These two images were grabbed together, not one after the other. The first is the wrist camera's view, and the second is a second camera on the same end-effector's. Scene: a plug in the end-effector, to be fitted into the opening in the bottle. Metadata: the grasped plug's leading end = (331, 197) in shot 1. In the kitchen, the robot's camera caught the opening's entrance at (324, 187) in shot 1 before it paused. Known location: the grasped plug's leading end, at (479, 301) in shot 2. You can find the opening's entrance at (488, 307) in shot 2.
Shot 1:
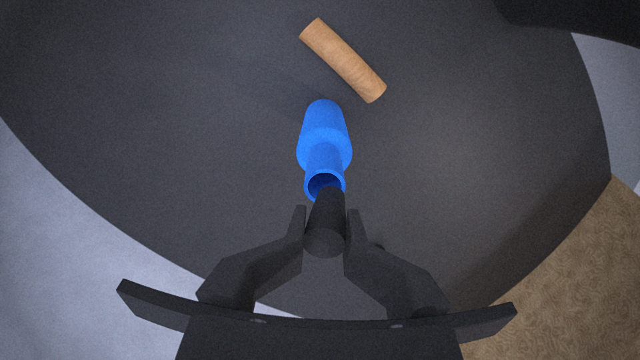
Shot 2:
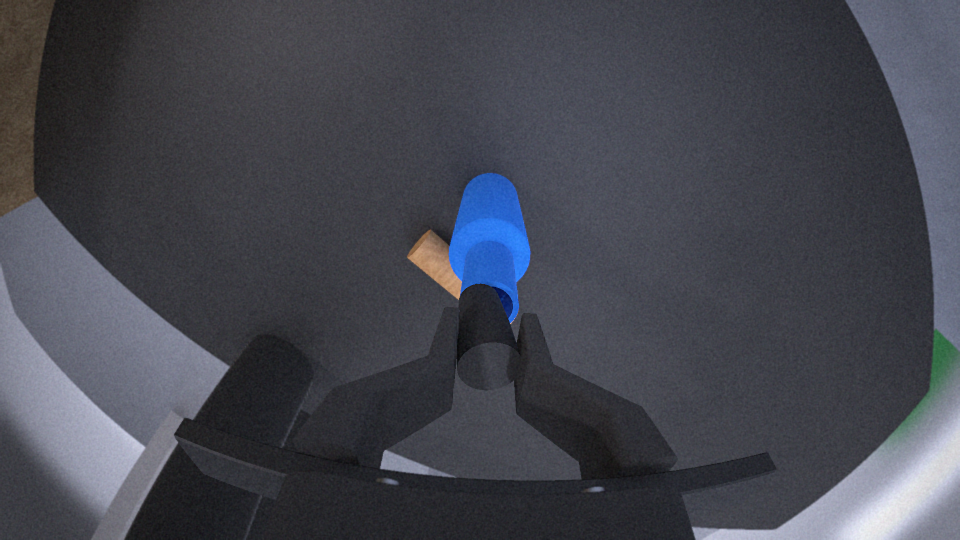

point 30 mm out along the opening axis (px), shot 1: (324, 227)
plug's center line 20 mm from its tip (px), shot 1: (326, 223)
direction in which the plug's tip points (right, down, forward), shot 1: [0.13, -0.50, 0.85]
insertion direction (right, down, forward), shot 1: [0.01, -0.50, 0.86]
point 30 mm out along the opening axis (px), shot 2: (487, 365)
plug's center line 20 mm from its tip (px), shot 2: (485, 338)
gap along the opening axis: 2.7 mm
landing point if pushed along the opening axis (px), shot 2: (479, 297)
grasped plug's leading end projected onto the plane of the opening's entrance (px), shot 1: (331, 194)
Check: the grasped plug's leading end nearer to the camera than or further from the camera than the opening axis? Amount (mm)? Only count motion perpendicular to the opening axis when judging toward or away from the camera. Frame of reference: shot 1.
4.2 mm further
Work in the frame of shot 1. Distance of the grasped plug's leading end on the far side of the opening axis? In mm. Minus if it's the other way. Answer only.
4.2
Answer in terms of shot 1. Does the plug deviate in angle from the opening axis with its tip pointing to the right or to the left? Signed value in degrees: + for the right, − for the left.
7
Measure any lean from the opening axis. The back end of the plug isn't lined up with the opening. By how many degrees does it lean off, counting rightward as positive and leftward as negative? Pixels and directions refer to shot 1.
-7°
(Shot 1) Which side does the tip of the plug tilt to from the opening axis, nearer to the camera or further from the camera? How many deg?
0 deg
